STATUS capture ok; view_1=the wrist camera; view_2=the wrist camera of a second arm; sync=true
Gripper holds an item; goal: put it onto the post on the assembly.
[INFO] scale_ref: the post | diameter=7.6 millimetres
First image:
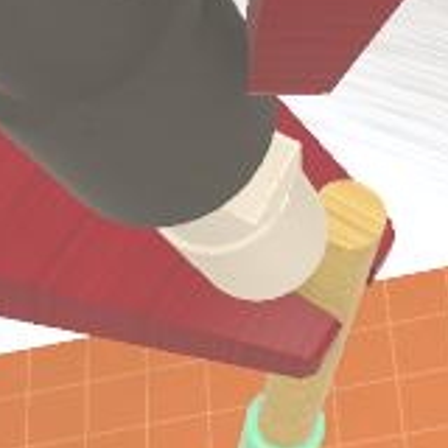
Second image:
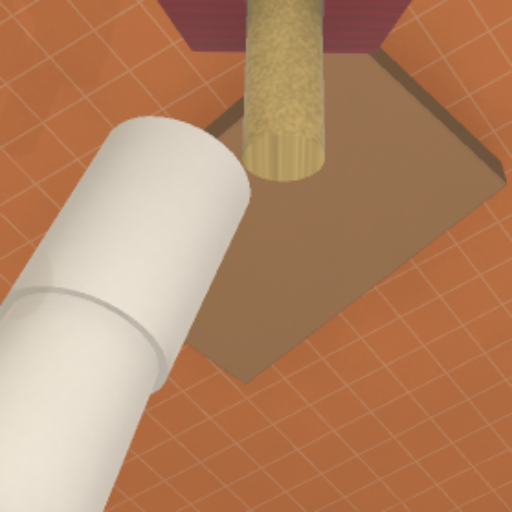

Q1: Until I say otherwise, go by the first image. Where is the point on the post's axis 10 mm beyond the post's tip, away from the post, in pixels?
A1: (362, 166)
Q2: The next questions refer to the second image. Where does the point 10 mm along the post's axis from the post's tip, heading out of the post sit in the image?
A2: (283, 254)
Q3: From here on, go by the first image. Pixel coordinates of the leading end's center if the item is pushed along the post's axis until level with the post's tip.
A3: (255, 255)
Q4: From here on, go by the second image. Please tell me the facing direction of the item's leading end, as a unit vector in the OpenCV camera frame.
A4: [0.22, -0.64, 0.74]
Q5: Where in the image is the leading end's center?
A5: (178, 171)
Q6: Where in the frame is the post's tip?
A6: (283, 158)
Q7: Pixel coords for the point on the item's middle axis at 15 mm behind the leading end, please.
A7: (102, 310)
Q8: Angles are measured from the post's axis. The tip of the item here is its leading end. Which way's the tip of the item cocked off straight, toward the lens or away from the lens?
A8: Away
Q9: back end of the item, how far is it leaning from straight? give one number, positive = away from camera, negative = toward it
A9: -8.7°
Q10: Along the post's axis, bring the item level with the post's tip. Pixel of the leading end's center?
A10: (181, 123)
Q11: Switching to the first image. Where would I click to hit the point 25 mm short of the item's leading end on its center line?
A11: (196, 155)
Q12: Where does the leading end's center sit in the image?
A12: (260, 233)
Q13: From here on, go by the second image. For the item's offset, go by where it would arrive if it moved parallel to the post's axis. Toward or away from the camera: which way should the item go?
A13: Away from the camera
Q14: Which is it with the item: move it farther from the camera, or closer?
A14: Move it farther from the camera, 5.0 mm.
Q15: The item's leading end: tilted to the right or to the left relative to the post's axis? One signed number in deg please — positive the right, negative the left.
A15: 18.3
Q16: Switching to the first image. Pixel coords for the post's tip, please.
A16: (348, 213)
